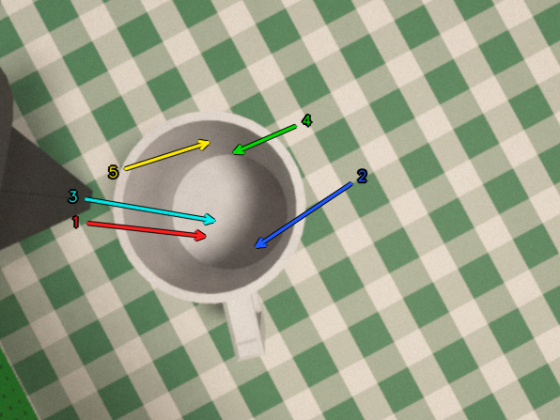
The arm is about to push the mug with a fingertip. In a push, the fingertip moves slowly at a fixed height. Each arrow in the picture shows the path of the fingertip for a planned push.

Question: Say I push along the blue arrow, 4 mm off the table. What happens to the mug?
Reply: It slides, and turns clockwise by about 25° (seen from above).
